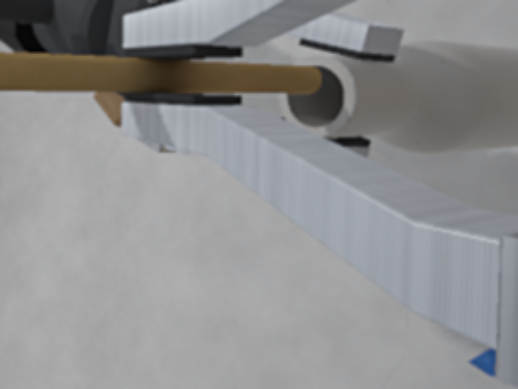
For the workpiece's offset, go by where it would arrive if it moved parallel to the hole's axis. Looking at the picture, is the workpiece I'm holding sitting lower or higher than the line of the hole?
higher
